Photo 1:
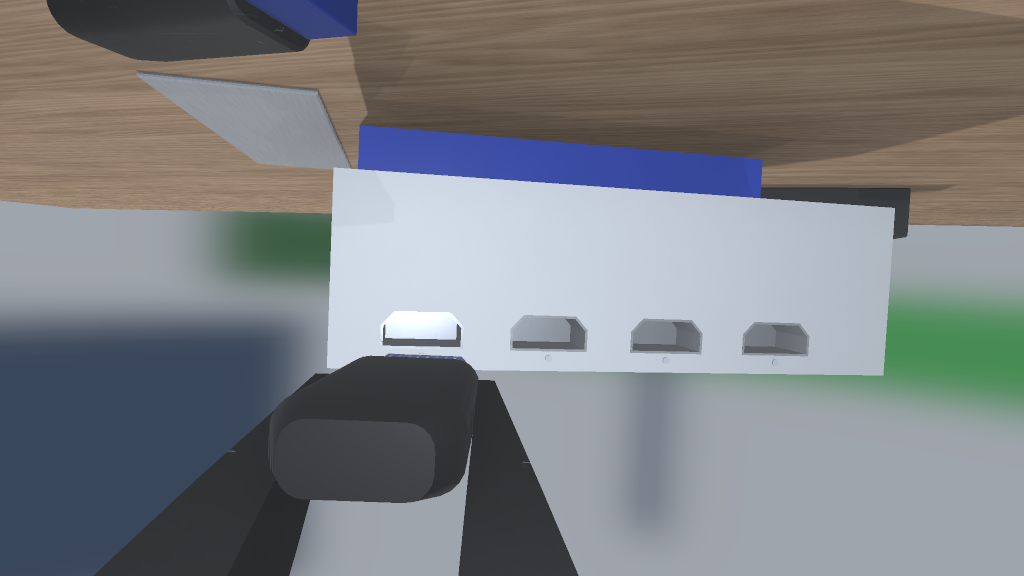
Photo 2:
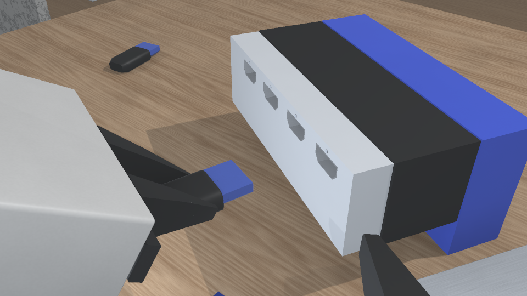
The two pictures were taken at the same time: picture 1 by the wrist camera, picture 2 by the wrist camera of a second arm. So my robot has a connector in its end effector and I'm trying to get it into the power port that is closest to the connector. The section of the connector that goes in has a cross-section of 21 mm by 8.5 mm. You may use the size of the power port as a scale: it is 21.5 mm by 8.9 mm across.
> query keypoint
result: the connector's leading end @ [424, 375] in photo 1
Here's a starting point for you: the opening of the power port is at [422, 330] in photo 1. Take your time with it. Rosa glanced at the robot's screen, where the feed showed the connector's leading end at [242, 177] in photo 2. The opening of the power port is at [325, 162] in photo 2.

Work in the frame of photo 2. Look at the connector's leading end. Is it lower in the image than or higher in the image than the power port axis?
higher
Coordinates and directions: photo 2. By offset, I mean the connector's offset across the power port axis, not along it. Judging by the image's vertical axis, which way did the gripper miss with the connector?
Up
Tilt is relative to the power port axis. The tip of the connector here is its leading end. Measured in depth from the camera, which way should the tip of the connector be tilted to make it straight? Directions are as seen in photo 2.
Toward the camera
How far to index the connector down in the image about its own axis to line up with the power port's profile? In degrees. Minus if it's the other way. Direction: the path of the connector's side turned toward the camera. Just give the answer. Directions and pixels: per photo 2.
0
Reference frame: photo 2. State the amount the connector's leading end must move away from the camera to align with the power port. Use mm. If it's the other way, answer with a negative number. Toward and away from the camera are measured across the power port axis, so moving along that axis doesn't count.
2.8
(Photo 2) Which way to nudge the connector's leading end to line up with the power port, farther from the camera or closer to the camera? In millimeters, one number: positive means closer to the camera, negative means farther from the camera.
-2.8
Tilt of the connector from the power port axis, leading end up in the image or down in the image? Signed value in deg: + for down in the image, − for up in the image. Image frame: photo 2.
-7
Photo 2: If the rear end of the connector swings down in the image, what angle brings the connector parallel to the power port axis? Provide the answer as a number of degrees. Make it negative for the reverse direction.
-7
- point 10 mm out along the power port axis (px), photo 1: [423, 334]
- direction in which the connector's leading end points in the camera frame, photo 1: [-0.02, -0.02, 1.00]
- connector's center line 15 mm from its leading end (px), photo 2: [214, 188]
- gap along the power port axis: 45.2 mm
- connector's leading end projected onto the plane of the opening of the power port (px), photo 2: [326, 157]
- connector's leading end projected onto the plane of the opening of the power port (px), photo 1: [420, 344]
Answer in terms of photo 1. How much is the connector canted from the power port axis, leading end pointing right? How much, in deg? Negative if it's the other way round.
9
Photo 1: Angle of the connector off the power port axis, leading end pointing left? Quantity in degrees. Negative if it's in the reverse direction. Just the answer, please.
-9
